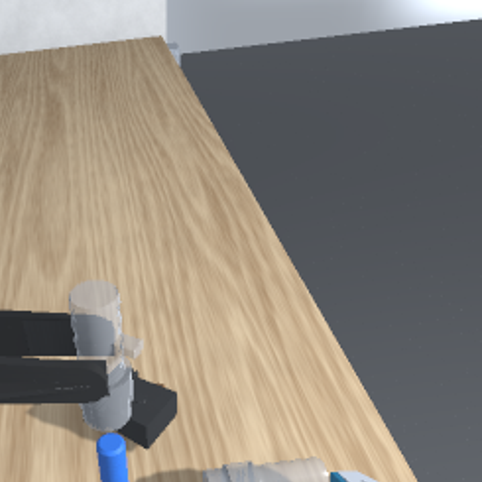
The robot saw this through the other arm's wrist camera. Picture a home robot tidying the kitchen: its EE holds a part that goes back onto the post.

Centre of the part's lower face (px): (107, 414)
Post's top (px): (110, 442)
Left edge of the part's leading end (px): (83, 416)
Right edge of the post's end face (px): (121, 441)
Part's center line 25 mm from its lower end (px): (102, 377)
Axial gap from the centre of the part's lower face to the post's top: 22 mm
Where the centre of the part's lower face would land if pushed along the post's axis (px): (110, 442)
